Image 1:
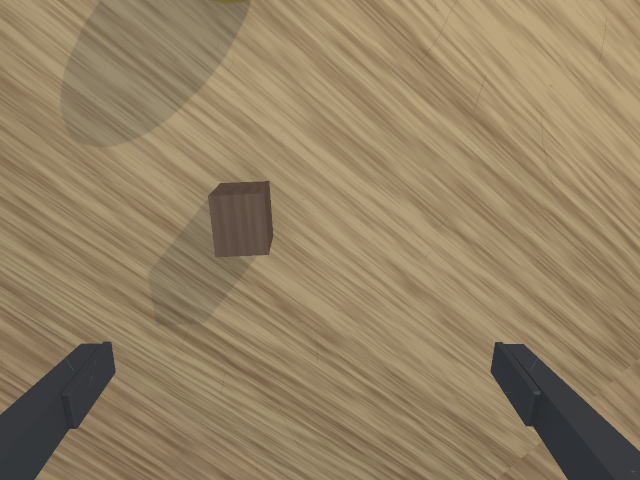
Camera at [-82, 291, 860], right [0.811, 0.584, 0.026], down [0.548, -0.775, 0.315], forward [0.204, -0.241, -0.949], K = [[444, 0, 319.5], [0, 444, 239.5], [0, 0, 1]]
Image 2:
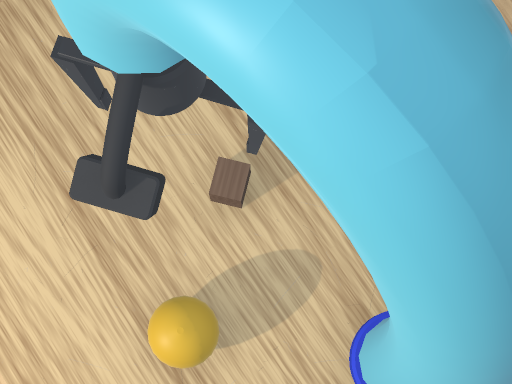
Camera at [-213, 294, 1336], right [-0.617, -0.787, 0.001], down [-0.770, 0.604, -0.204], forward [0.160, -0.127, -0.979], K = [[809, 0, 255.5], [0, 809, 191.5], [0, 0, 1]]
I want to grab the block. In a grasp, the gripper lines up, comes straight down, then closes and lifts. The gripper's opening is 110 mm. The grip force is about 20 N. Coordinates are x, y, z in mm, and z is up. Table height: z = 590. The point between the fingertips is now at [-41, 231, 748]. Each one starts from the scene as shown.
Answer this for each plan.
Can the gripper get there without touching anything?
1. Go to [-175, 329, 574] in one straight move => No.
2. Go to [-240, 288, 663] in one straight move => Yes.
